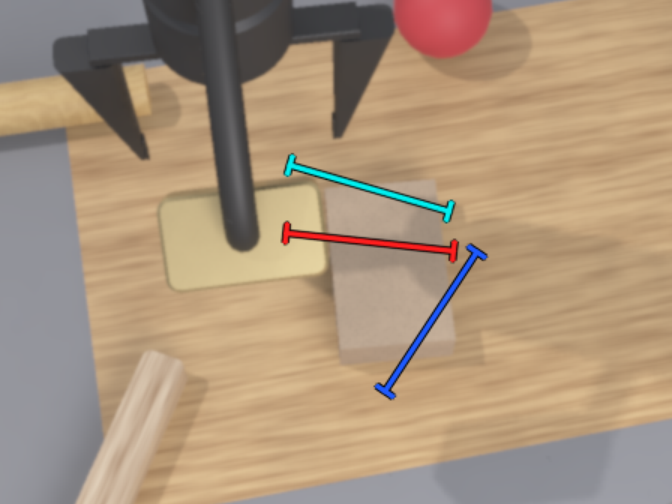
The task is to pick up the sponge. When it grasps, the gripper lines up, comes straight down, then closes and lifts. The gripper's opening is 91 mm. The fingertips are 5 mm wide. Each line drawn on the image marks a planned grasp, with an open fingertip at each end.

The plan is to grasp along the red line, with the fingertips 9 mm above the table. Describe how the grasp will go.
It's held firmly, and lifts cleanly.
